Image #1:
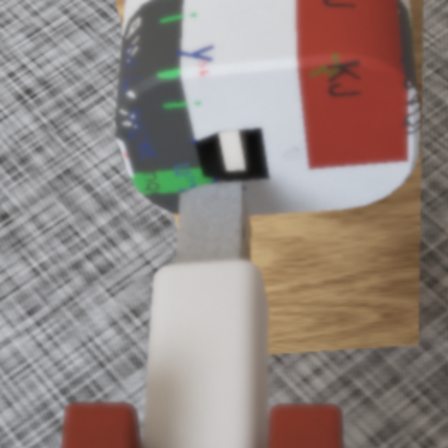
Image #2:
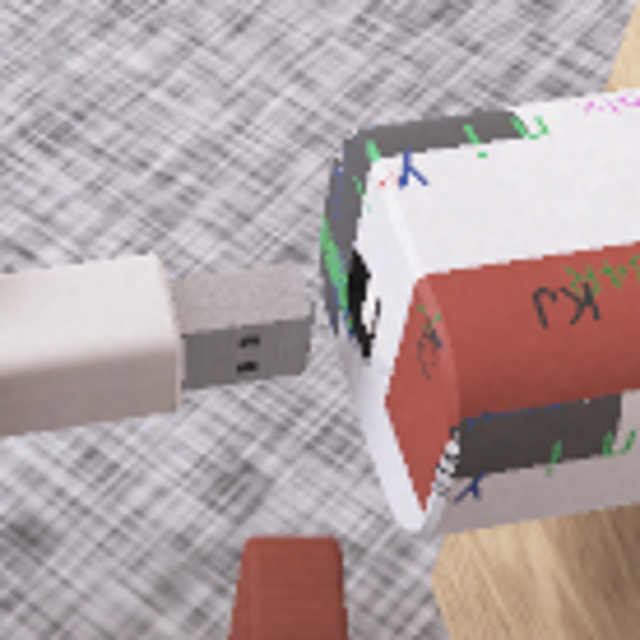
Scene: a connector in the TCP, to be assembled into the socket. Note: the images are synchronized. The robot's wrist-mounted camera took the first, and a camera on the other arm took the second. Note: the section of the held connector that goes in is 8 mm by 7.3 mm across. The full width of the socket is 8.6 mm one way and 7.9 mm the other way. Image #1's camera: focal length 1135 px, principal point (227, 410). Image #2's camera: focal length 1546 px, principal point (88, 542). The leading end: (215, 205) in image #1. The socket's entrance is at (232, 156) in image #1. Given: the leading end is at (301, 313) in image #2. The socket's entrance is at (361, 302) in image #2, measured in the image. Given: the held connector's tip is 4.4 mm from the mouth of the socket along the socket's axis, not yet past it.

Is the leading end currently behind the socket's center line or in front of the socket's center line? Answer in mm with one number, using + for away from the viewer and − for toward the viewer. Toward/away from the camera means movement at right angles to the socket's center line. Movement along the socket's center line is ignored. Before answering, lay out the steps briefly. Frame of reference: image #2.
Image #2: leading end at (301, 313), socket at (361, 302)
Image #1: leading end at (215, 205), socket at (232, 156)
Let g be the gap along the axis, d the offset away from image #2's camera, and s the offset downward in image #2
s ≈ 0.1 mm
In image #2 it looks 5.3 mm out along the axis: 0.96 g + 0.28 d = 5.3
In image #1 it looks -1.8 mm across the axis (right is positive): -0.5 d + 0.87 s = -1.8
Solving: g = 4.4 mm, d = 3.8 mm
Answer: 3.8
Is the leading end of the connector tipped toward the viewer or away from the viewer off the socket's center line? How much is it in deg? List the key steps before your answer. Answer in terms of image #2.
If it were straight, the connector would be seen about 76° from end-on
It's seen about 76° from end-on
Its rear end leans 76 - 76 = 0°
Answer: 0°
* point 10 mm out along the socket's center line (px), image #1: (231, 224)
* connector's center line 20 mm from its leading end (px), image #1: (210, 349)
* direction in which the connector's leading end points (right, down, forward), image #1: [0.02, -0.87, 0.50]
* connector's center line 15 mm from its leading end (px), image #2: (135, 337)
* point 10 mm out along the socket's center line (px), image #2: (249, 320)
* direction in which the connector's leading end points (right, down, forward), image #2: [0.98, -0.15, 0.08]
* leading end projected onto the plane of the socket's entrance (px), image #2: (349, 306)
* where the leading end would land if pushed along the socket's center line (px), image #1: (216, 176)
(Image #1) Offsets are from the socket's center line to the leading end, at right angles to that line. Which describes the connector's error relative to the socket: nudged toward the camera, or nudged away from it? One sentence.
It's nudged away from the camera.
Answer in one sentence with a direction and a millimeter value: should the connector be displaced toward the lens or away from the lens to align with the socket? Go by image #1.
It should be displaced 3.5 mm toward the lens.
